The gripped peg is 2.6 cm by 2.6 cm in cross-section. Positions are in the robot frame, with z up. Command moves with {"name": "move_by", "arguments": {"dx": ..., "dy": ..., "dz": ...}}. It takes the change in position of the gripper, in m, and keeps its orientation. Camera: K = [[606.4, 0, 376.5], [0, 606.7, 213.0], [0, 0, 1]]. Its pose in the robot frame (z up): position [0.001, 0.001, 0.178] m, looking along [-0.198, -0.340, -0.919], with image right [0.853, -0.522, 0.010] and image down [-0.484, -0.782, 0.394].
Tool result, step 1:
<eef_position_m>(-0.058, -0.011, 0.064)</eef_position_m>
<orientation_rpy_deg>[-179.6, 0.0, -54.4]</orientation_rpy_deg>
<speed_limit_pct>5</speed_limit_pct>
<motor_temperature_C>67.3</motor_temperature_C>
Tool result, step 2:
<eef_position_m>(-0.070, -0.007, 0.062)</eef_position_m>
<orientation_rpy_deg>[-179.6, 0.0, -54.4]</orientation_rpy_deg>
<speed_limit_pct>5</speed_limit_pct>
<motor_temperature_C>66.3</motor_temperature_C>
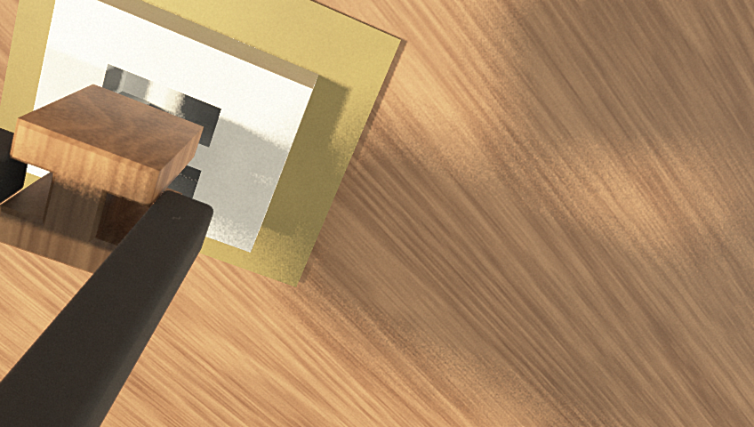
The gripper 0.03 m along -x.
{"name": "move_by", "arguments": {"dx": -0.030, "dy": 0.000, "dz": 0.000}}
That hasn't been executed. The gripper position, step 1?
(-0.058, -0.011, 0.064)
